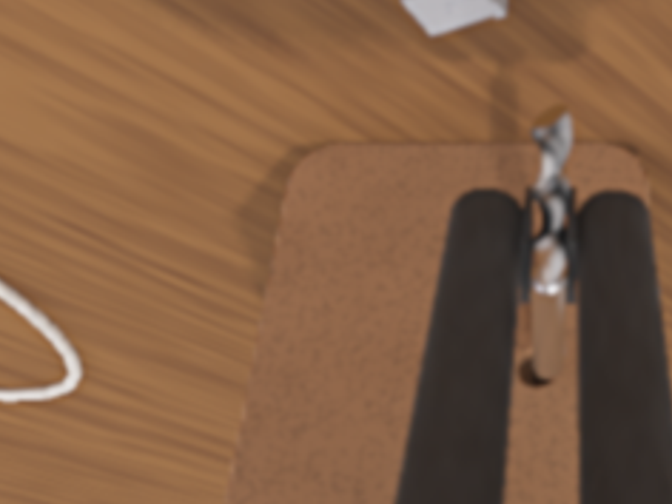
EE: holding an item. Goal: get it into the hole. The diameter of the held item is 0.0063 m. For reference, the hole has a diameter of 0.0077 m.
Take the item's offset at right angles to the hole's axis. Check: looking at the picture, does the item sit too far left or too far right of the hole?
Too far right

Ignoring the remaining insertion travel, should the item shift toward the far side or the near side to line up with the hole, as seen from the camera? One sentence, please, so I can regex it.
It should shift toward the far side.

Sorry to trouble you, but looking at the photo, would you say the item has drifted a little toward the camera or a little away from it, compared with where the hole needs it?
toward

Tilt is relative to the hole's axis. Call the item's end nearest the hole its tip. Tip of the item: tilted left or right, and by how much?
Left by 2°

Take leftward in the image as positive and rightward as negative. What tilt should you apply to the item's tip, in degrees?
-2°

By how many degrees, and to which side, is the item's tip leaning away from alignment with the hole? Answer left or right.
2 degrees, left
